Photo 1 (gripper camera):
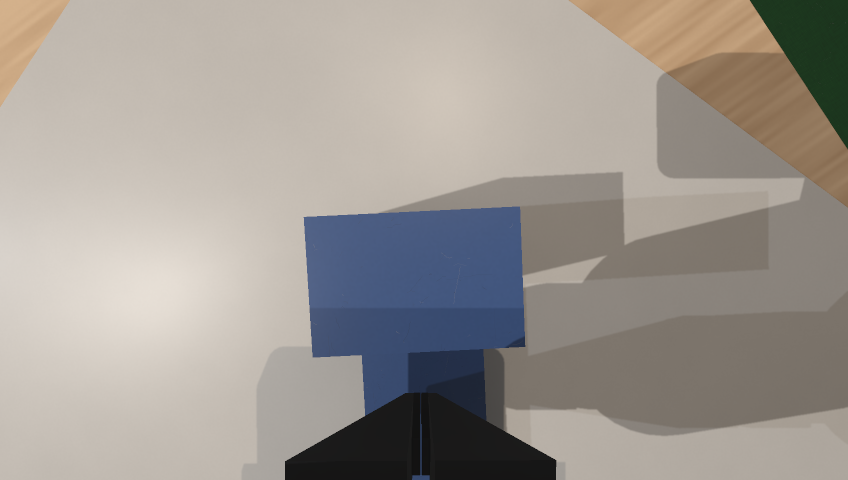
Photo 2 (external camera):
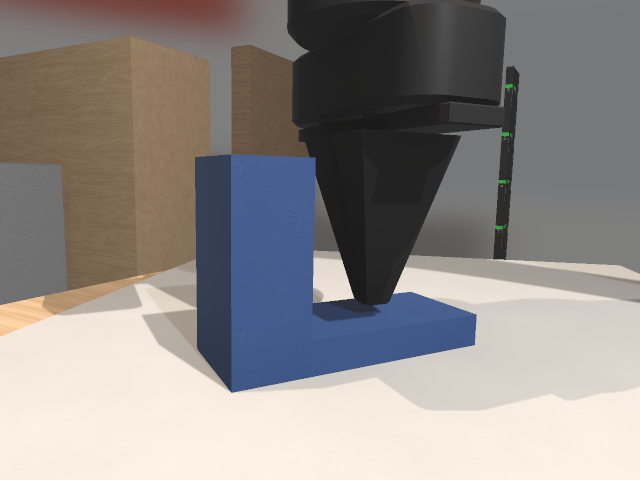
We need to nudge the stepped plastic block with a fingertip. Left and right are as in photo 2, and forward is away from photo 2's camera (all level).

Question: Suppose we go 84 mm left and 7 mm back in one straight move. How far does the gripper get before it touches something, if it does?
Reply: About 19 mm
